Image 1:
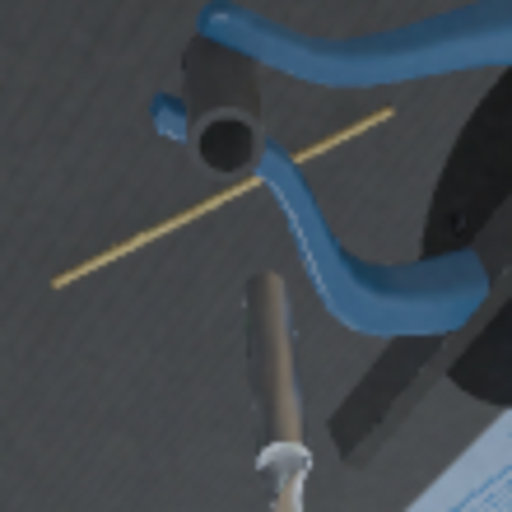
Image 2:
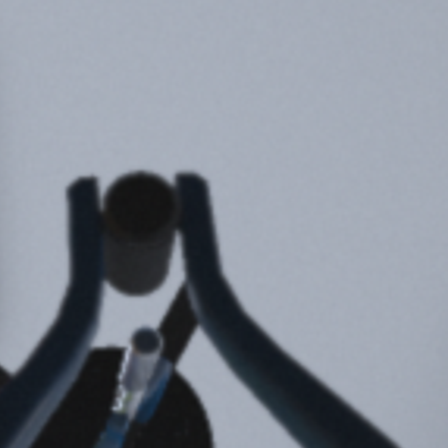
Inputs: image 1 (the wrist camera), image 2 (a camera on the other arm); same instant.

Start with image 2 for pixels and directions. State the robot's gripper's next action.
Move the gripped drill bit 4 mm to the left and 5 mm away from the viewer. Then slide it straight in.
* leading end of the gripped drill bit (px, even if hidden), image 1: x=265, y=290
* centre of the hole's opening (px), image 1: x=226, y=145
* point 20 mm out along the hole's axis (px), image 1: x=235, y=225
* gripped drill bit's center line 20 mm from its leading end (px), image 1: x=275, y=382
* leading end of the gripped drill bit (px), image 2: x=146, y=342
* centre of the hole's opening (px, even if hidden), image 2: x=135, y=264
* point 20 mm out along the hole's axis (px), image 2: x=131, y=301
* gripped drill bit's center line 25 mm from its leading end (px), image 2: x=137, y=369
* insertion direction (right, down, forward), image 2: [-0.04, -0.40, -0.92]
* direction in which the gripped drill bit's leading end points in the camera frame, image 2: [-0.01, -0.37, -0.93]
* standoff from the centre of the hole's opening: 27 mm
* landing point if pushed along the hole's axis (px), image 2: x=154, y=297
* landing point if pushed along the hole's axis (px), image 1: x=252, y=179
